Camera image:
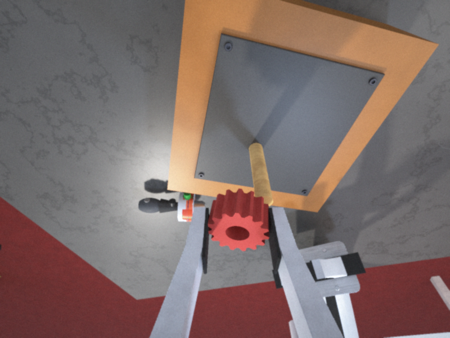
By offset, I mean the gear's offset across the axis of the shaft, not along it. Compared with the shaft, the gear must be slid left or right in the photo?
Right
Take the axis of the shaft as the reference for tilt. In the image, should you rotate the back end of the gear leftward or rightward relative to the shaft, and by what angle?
Rightward, 8°
